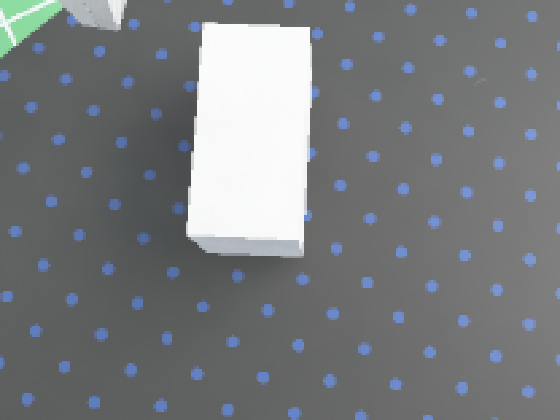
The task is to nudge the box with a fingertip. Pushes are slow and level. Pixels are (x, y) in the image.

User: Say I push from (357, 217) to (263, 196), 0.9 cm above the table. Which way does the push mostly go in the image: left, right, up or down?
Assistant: left

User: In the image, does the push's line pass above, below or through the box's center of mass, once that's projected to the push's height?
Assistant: Below it

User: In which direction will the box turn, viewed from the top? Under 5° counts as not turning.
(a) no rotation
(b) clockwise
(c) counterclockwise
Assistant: b
